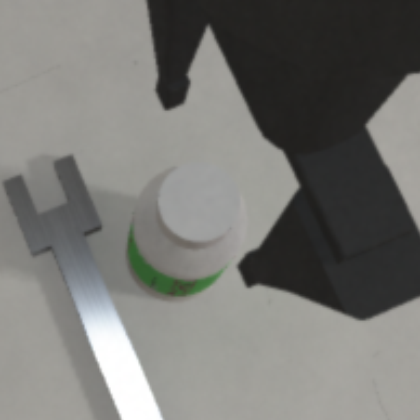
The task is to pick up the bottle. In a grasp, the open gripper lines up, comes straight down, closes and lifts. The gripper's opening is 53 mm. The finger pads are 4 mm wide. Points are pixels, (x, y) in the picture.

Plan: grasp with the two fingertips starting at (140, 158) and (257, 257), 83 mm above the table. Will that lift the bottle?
Yes.
